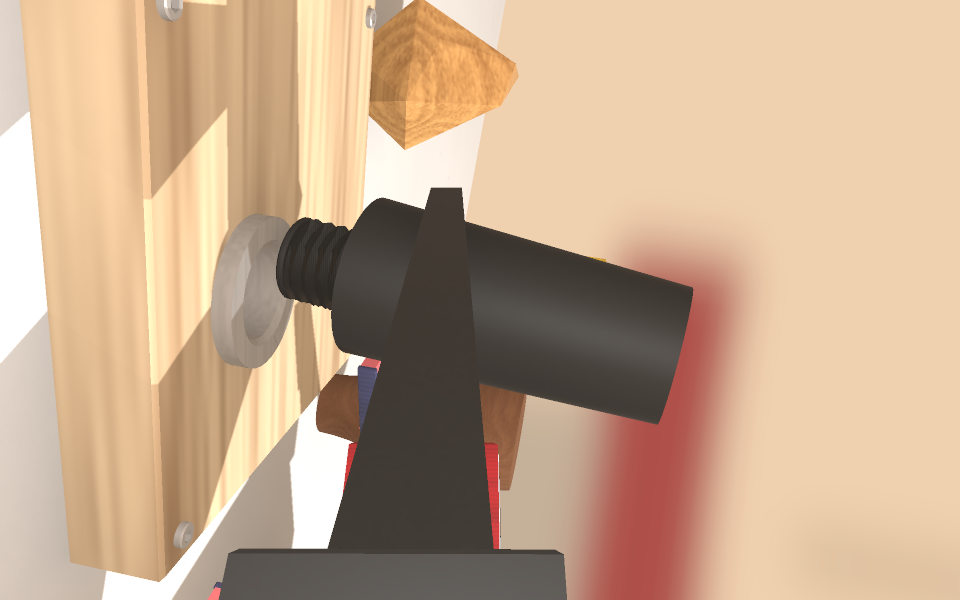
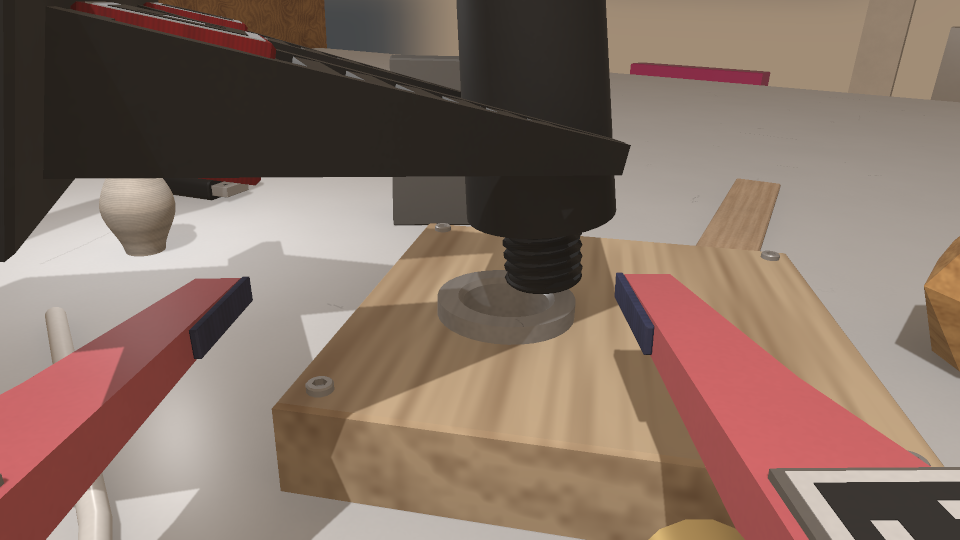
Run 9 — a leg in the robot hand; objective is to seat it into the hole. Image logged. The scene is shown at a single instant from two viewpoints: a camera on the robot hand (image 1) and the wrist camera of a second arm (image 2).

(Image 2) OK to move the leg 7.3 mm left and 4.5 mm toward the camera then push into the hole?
No. Tilt the leg's rear end 6° right and 3° away from the camera, pivoting on its tip. Then make that move, and guide it straight in.
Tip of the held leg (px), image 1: (296, 257)
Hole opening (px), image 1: (267, 292)
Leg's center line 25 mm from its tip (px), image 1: (422, 290)
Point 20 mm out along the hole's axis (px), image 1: (374, 311)
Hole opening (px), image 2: (506, 295)
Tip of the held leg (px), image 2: (543, 278)
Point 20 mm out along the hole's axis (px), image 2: (511, 199)
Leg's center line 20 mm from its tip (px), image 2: (539, 183)
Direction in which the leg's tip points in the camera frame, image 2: [0.08, 0.91, 0.41]
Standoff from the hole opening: 2.4 mm
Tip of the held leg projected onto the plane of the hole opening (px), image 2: (543, 289)
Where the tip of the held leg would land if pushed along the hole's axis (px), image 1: (283, 255)

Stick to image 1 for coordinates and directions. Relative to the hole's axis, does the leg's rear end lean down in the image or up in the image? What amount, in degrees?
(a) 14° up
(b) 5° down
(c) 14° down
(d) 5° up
b

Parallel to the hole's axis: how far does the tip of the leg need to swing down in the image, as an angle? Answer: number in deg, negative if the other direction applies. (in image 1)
+5

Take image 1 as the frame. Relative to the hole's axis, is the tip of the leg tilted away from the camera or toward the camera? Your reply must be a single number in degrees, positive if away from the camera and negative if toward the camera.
+5
